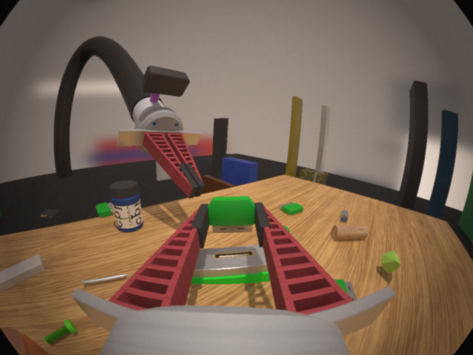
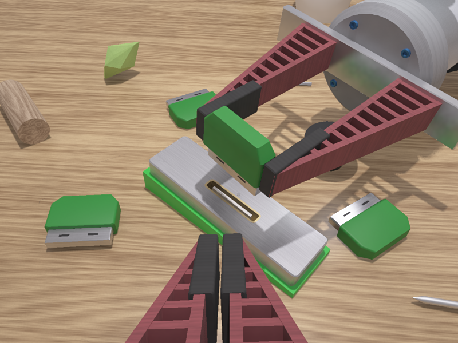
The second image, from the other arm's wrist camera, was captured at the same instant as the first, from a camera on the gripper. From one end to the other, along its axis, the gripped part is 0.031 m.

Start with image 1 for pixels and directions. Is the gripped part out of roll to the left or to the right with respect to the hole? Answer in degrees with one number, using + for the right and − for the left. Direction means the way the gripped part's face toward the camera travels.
-6
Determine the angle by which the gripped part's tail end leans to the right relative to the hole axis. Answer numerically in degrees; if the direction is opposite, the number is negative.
0
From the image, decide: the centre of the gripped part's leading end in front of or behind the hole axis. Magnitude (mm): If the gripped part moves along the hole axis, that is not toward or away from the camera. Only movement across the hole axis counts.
Behind, 2 mm
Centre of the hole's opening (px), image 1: (233, 254)
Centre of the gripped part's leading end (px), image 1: (232, 231)
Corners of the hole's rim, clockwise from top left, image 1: (215, 254), (251, 251), (252, 254), (215, 258)
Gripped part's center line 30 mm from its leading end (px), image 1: (231, 199)
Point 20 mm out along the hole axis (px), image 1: (233, 237)
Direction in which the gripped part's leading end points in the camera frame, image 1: [0.03, 0.96, 0.26]
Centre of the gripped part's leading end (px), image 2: (233, 172)
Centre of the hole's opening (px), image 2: (232, 200)
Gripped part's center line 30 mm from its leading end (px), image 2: (240, 127)
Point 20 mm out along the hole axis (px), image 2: (235, 176)
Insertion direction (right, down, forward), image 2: [-0.09, 0.64, 0.76]
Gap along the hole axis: 25 mm
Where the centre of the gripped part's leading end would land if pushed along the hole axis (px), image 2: (229, 202)
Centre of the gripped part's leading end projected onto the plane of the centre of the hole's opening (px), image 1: (233, 253)
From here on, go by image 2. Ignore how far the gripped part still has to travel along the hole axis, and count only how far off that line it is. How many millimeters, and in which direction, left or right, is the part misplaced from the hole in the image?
1 mm, left
